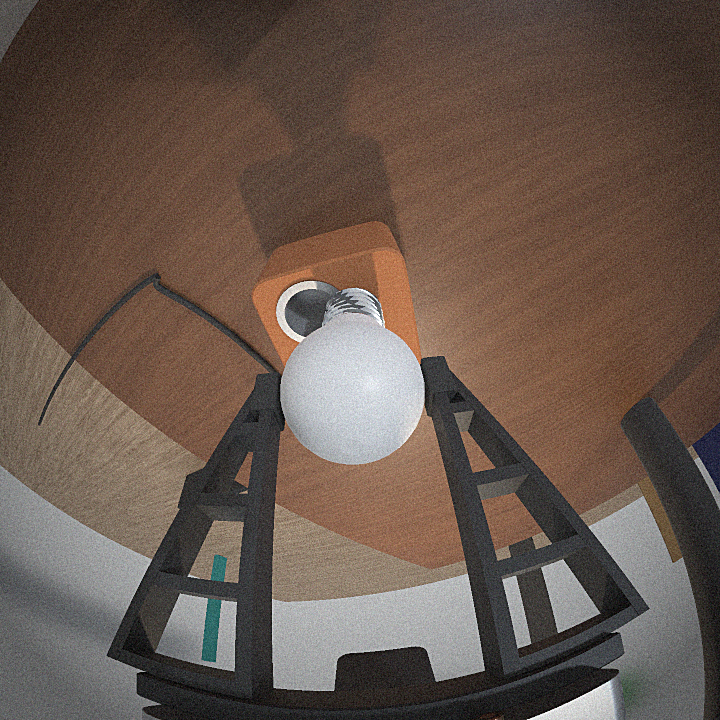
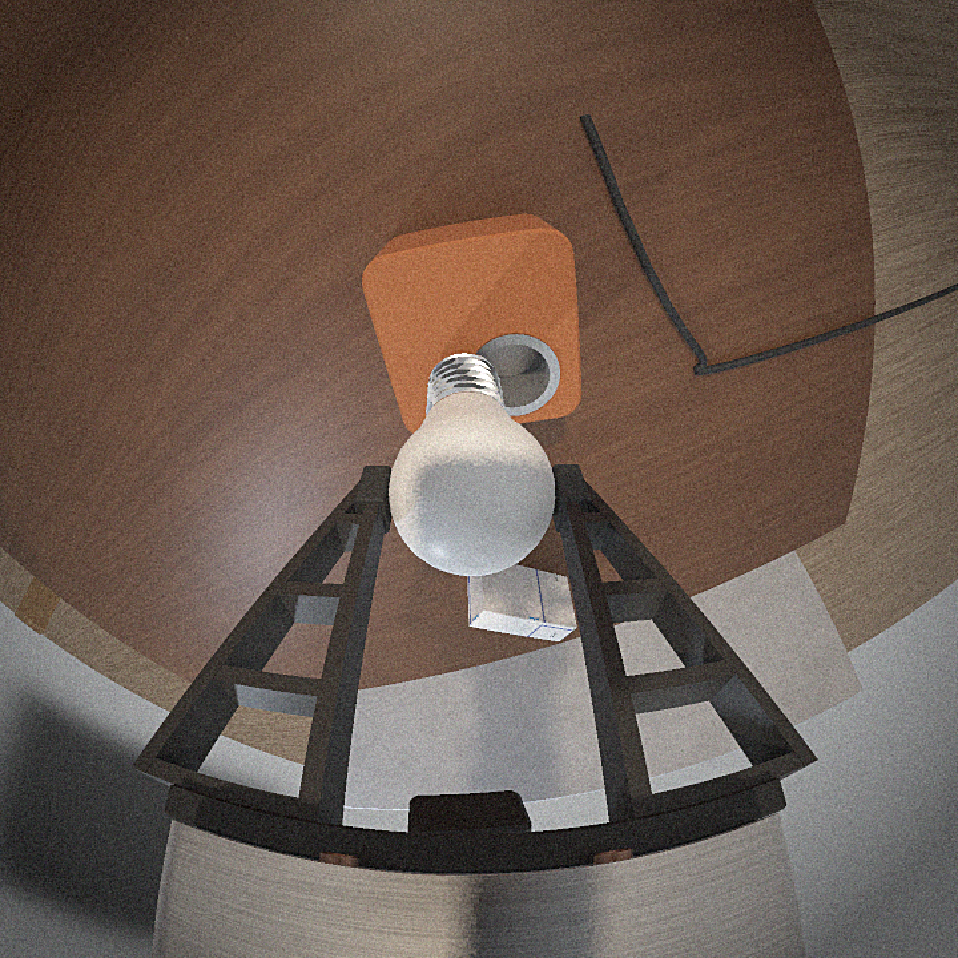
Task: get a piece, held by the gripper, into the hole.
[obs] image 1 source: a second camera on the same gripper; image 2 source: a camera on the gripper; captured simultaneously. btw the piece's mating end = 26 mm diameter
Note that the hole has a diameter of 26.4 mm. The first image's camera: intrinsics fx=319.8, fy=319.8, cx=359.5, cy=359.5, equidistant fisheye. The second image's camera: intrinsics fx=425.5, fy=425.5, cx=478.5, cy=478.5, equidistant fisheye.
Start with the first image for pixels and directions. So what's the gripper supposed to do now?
Swing the piece's tail end 2° right and 4° away from the camera, pivoting on its leading end. Shift the piece 18.3 mm left and 3.4 mm away from the camera. Then push it straight in.
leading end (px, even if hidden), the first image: (353, 312)
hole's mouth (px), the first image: (313, 314)
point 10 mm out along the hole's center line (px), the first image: (311, 326)
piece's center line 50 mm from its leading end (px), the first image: (352, 384)
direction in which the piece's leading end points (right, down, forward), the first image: [-0.01, -0.57, 0.82]
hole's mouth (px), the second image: (514, 377)
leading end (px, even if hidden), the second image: (463, 381)
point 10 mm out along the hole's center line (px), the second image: (517, 390)
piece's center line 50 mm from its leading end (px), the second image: (471, 482)
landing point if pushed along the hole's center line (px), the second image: (463, 378)
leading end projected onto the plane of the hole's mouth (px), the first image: (353, 310)
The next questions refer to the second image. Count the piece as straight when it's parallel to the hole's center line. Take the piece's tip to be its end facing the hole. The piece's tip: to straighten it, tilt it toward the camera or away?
Away, by 4°.
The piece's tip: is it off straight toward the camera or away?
Toward, by 4°.
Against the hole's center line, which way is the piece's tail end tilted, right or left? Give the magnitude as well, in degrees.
right, 1°
